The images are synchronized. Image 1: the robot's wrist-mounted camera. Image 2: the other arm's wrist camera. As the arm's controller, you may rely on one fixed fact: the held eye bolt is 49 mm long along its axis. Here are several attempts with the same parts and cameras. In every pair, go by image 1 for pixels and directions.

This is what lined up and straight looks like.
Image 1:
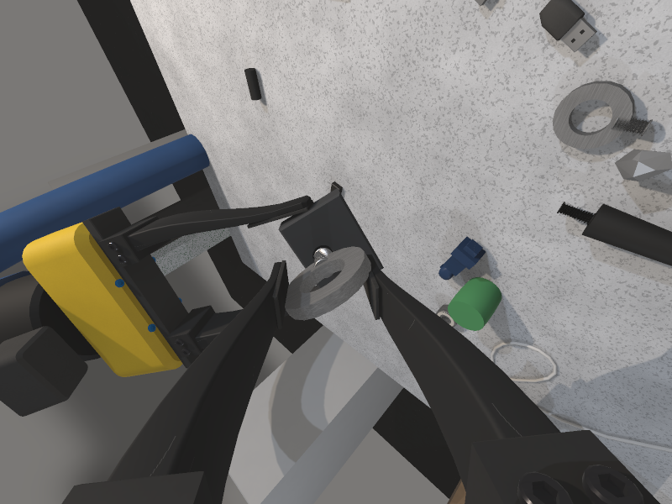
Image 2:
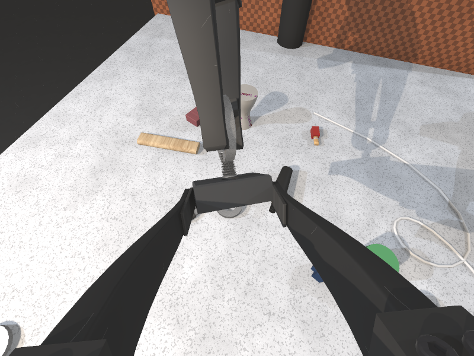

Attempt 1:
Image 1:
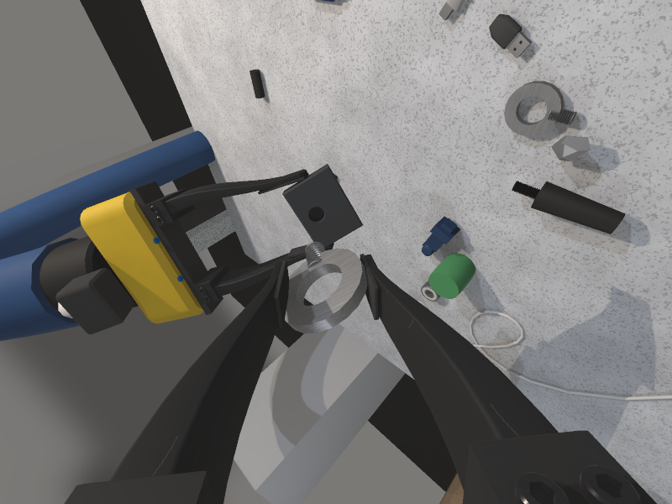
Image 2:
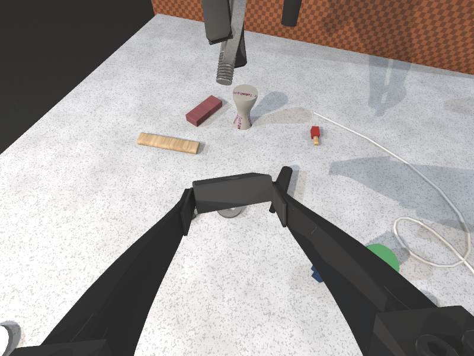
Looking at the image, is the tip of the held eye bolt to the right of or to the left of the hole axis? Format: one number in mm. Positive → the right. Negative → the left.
-1.5
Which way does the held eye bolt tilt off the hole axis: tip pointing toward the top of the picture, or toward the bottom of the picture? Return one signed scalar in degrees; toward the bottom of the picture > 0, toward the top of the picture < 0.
-15
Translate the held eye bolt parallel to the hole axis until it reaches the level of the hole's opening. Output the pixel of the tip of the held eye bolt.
(314, 221)

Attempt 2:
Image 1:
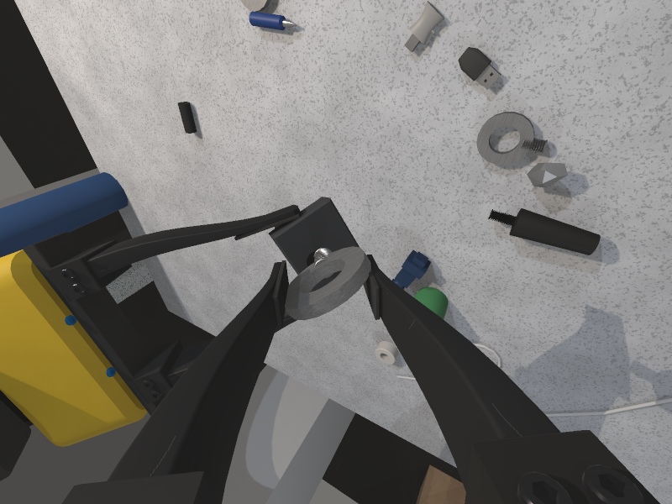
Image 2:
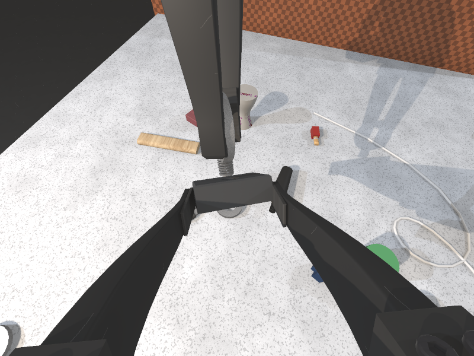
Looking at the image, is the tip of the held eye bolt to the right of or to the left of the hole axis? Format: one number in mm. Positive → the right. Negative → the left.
+2.6
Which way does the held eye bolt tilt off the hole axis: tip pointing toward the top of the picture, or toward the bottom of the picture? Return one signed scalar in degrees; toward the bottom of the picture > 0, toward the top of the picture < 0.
-7
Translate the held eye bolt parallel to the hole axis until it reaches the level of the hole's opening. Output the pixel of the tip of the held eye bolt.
(322, 255)

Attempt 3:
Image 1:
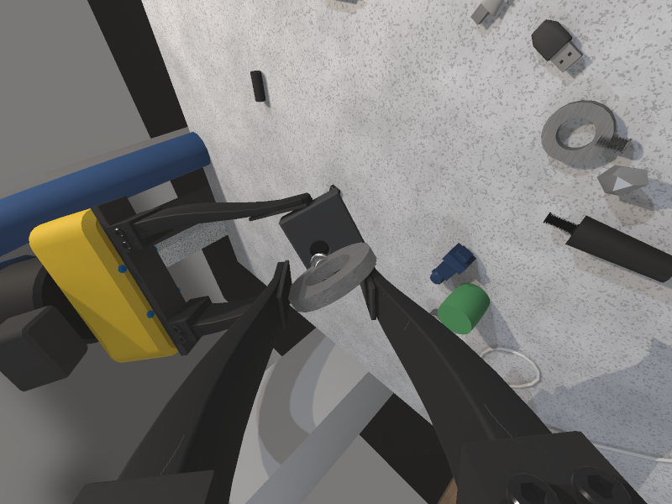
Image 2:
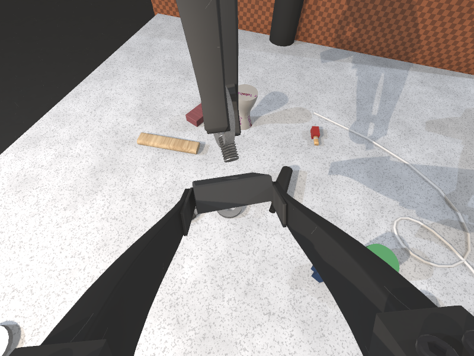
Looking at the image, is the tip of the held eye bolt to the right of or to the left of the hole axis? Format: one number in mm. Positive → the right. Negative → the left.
-0.4
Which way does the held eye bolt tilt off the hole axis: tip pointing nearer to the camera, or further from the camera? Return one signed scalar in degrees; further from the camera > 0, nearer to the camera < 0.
+9
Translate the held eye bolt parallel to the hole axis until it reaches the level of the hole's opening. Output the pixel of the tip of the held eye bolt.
(319, 254)

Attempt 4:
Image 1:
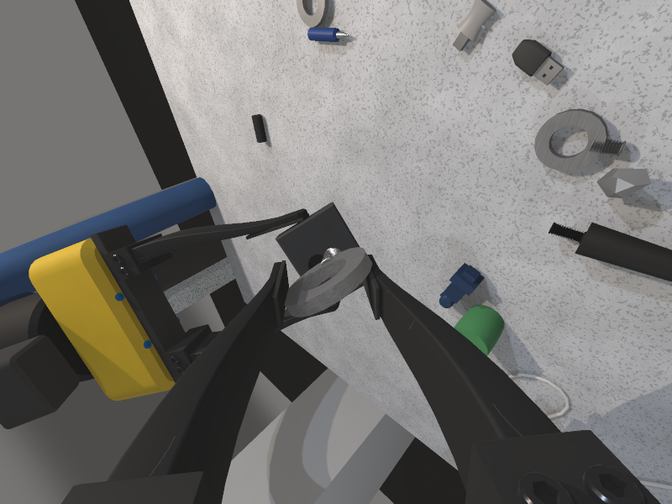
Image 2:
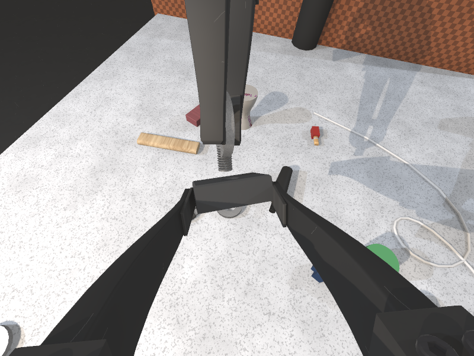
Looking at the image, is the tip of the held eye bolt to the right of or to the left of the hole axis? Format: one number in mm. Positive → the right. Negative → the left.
+7.7
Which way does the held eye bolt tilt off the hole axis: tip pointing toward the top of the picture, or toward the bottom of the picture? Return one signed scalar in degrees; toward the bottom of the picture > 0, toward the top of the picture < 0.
-8
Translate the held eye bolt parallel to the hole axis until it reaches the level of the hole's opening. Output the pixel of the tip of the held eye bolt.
(333, 254)
